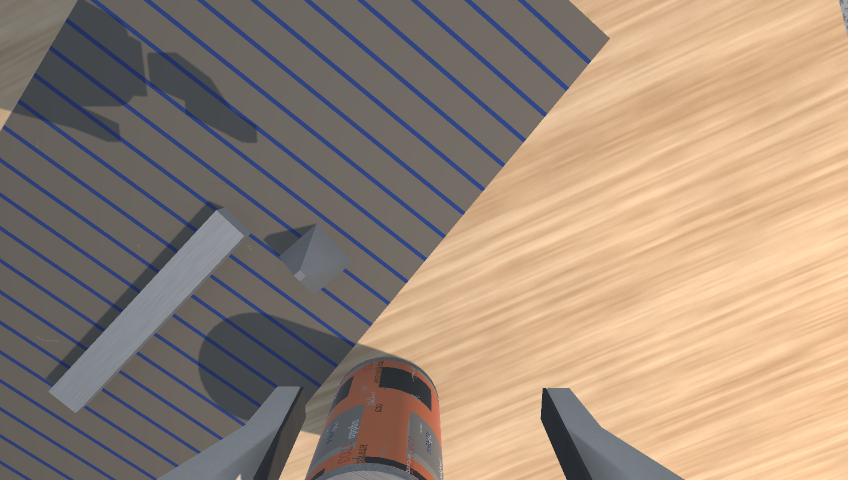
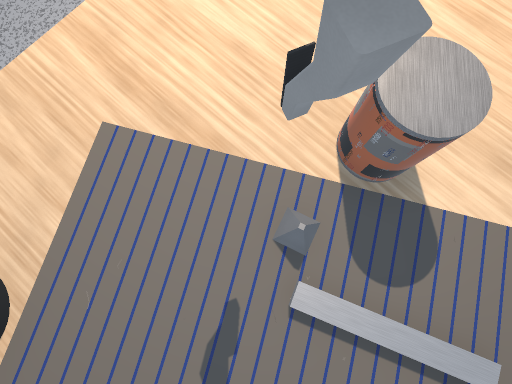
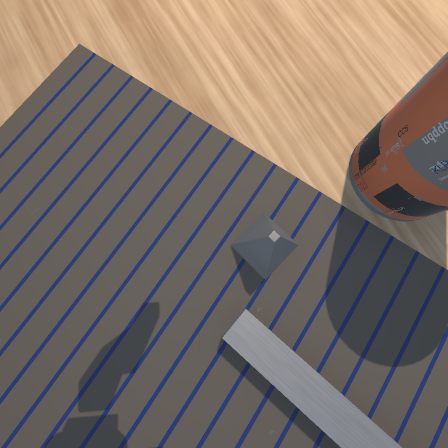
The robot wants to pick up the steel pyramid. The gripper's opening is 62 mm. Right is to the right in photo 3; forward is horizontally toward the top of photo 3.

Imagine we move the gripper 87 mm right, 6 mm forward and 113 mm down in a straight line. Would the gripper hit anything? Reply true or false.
true
